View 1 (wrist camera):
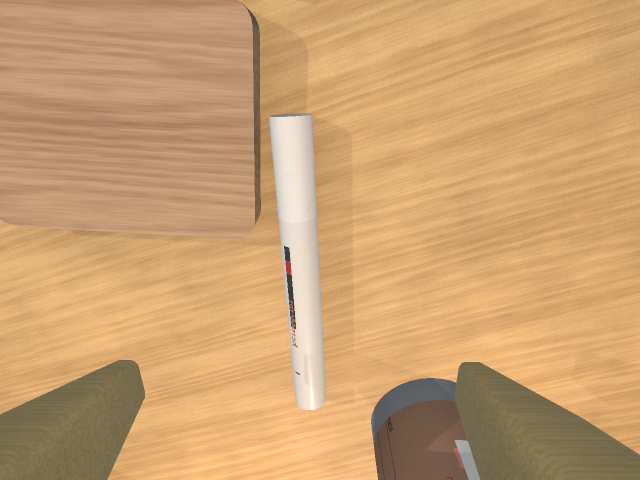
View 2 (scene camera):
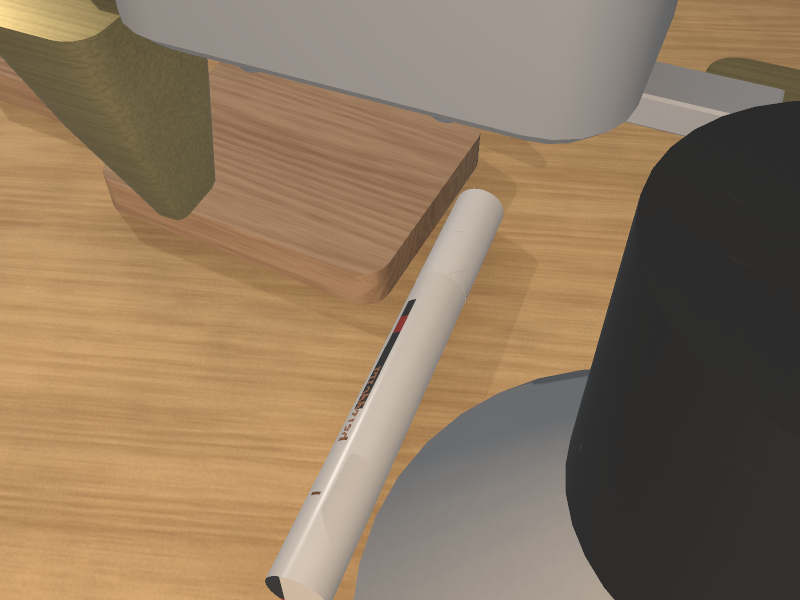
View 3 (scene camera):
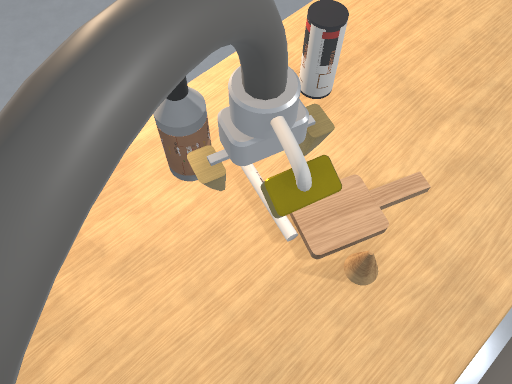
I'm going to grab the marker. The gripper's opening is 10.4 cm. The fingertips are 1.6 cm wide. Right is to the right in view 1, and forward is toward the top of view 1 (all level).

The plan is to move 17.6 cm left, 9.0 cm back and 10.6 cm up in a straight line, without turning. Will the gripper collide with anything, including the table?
No.
